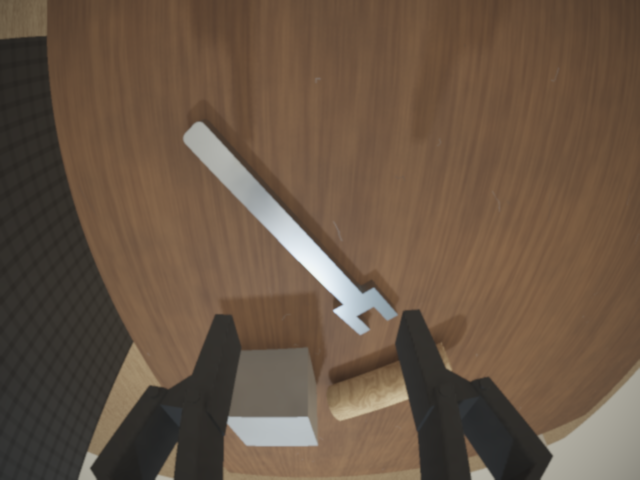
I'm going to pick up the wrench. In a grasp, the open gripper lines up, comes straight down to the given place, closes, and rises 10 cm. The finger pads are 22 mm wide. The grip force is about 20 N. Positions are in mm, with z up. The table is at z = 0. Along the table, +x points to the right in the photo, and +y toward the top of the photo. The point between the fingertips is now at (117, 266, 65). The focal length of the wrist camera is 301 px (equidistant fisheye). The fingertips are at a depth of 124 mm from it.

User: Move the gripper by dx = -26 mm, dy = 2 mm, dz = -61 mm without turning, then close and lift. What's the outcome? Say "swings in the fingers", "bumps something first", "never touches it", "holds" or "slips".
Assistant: bumps something first

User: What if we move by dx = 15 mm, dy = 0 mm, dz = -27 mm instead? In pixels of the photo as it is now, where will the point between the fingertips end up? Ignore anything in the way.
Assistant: (346, 290)

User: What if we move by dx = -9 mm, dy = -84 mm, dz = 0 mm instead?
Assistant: (304, 415)

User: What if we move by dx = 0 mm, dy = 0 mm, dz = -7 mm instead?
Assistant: (317, 321)

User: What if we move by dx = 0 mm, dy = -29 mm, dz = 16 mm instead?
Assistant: (318, 397)
